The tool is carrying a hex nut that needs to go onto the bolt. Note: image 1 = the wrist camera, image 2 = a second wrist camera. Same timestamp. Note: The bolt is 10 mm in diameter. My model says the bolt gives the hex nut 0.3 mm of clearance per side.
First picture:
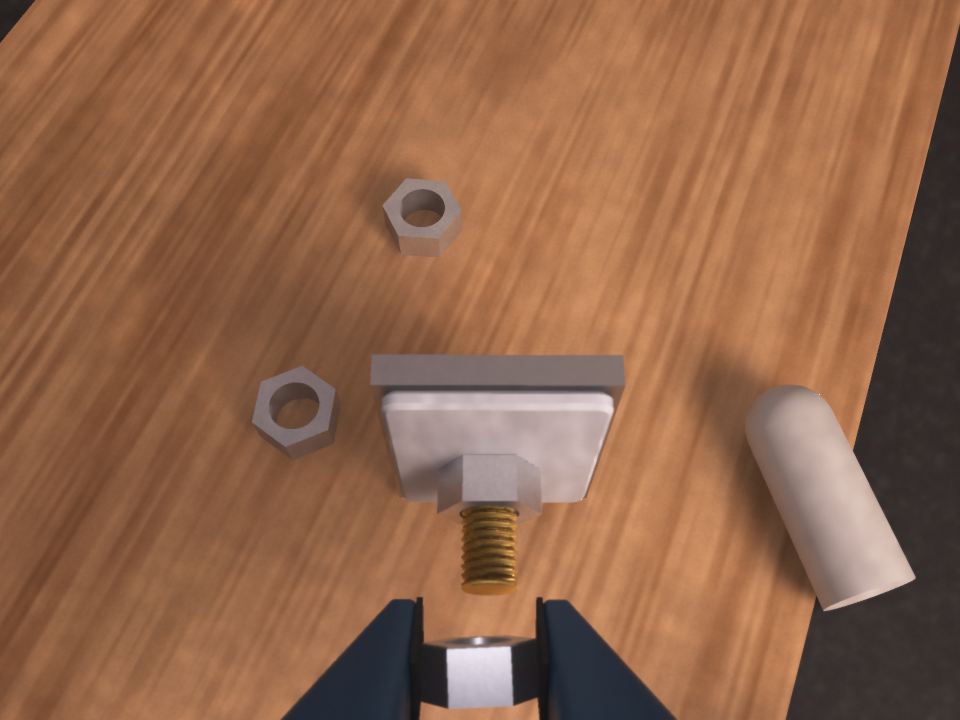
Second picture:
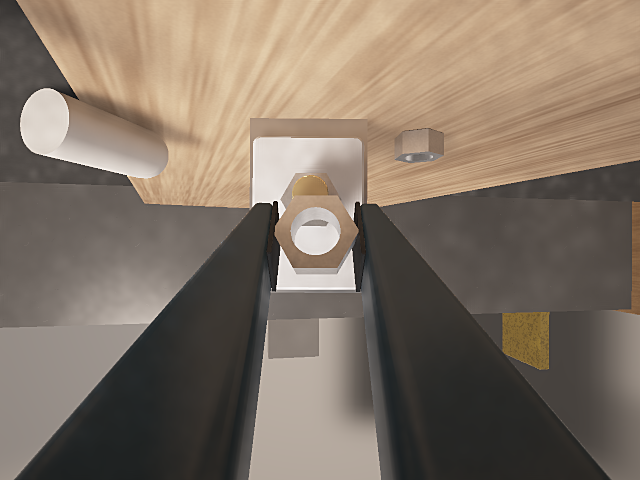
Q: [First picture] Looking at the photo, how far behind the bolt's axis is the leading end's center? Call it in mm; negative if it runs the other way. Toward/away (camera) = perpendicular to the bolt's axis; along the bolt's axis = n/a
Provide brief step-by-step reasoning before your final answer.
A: Leading end at [478, 640], bolt at [489, 590]
Gap along the axis ≈ 10.3 mm
Pushed straight on, it lands at [478, 573]
Its miss has a component of 16.8 px toward the viewer
Scale that way ≈ 1.32 px/mm
Offset = 16.8 / 1.32 = 12.7 mm
Answer: -12.7

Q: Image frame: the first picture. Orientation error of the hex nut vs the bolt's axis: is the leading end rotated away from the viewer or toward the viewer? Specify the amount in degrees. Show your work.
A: If it were straight, the hex nut would be seen about 81° from end-on
It's seen about 95° from end-on
Its back end leans 95 - 81 = 14° away from the viewer, so its leading end points toward the viewer
Answer: 14° toward

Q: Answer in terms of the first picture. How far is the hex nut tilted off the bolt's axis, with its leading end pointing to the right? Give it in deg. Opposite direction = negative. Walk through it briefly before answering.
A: Leading end at [478, 640]
10 mm back along its center line: [481, 709]
If it were straight, that would be at [478, 710]
The difference has a component of 2.8 px to the right
At about 6.66 px/mm, that's 2.8 / 6.66 = 0.4 mm
Its back end leans asin(0.4 / 10) = 2° that way, so its leading end points to the left
Answer: -2
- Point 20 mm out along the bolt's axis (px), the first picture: [489, 715]
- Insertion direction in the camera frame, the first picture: [0.00, -0.90, 0.43]
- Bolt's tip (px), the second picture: [310, 193]
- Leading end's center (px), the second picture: [317, 240]
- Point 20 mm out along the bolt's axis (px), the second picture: [308, 179]
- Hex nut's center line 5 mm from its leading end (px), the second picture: [316, 235]
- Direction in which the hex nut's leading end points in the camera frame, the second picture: [0.03, 0.24, 0.97]
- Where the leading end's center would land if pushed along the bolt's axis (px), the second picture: [317, 241]

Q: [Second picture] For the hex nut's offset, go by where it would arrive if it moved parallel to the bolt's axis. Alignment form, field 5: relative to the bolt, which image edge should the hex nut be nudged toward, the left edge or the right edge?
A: Left edge

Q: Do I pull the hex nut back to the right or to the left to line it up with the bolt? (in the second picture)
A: left
